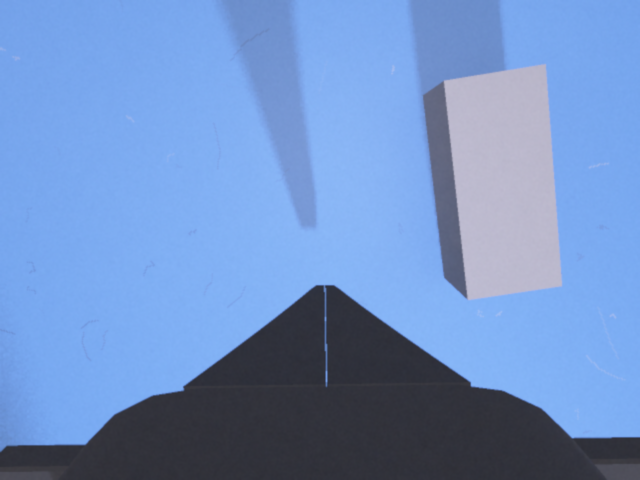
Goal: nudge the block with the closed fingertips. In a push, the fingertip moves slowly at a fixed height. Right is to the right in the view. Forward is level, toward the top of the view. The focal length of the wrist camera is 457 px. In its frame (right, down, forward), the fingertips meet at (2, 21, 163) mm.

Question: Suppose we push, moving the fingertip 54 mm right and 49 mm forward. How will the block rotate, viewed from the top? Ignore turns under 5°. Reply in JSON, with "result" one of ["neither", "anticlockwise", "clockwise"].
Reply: {"result": "clockwise"}

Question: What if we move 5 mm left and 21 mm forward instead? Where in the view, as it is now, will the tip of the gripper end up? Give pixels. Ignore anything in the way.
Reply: (312, 240)
